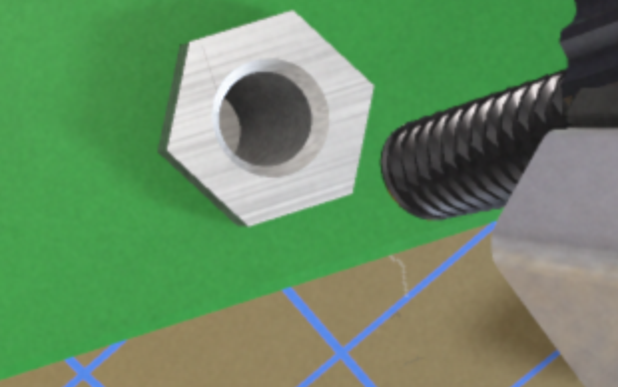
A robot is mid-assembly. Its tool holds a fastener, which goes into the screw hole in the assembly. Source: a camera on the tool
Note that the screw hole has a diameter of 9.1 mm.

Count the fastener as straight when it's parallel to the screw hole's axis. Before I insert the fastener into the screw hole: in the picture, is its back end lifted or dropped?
Lifted
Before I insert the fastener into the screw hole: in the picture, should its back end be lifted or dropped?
Dropped
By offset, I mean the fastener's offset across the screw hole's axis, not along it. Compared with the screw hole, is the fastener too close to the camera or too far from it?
Too far
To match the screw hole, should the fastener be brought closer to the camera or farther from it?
Closer
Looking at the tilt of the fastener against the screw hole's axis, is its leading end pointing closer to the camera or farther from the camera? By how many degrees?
Closer, 8°
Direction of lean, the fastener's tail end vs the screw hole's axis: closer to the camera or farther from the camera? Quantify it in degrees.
Farther, 8°
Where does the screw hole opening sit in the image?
(271,117)
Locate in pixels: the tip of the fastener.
(423,171)
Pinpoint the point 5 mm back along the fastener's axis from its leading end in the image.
(475,157)
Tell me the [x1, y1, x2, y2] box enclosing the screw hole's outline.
[223, 70, 318, 165]
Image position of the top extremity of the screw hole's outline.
(264,70)
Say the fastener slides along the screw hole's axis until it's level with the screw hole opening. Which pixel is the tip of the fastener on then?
(288,181)
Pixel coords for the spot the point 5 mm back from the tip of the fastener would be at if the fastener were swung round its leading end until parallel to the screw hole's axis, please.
(468,168)
